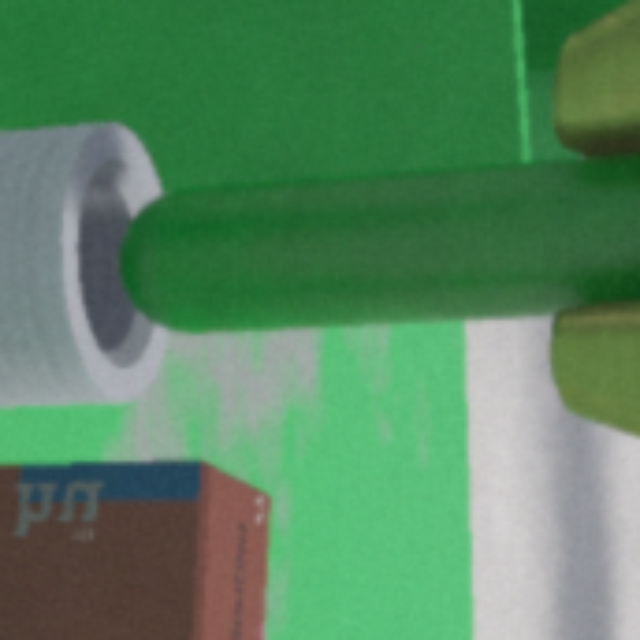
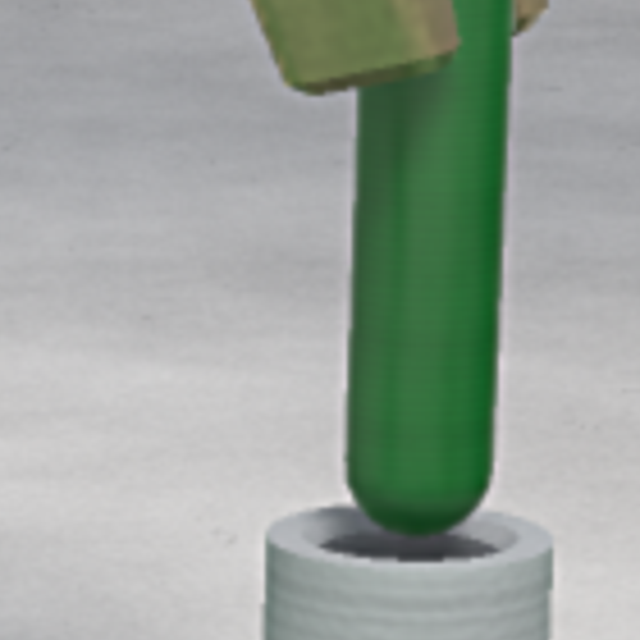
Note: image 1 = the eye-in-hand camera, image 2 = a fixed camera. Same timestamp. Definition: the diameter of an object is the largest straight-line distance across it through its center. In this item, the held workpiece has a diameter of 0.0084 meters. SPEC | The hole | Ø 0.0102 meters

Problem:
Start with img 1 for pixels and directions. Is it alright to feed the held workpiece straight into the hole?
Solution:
Yes. It's lined up and straight, so guide it straight in.
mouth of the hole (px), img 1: [120, 263]
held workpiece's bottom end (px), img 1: [125, 265]
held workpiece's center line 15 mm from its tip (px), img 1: [371, 249]
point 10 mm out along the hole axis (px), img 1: [282, 254]
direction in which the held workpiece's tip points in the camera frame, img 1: [-0.91, -0.02, 0.41]
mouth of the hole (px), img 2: [409, 535]
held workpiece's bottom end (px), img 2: [416, 534]
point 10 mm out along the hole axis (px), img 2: [416, 364]
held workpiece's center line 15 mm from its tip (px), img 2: [426, 275]
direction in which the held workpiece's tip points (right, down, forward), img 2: [0.02, 0.96, 0.29]
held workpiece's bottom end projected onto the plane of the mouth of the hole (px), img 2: [416, 536]
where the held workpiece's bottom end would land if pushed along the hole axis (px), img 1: [123, 265]
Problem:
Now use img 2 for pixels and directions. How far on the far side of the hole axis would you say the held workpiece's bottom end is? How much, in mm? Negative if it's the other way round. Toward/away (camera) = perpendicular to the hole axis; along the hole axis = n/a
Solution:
0
